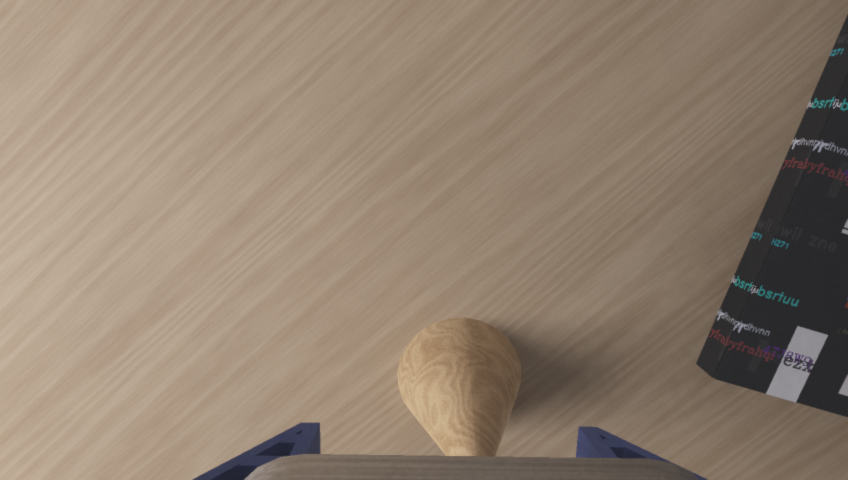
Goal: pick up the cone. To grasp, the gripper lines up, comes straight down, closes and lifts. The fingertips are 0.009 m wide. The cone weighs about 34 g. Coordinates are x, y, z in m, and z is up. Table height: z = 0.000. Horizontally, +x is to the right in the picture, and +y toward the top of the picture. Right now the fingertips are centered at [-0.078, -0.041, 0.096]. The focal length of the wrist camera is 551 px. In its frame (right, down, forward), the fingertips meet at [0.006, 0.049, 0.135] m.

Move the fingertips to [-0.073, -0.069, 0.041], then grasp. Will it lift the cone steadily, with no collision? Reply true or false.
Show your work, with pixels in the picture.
Open fingertips: [366, 423] and [544, 426]
Their height above the table: 0.041 m
Way in: clear.
The fingers overlap it by 0.031 m from their tips.
Width at the pads: 0.025 m
Once gripped, the pads press on it about 20° from head-on.
Weight: about 34 g
Center of mass: [463, 398], 0.001 m horizontally from the middle of where it's gripped
The pads can hold that.
Answer: true

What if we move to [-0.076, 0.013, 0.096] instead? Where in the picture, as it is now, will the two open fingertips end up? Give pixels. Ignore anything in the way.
[320, 221] and [600, 227]
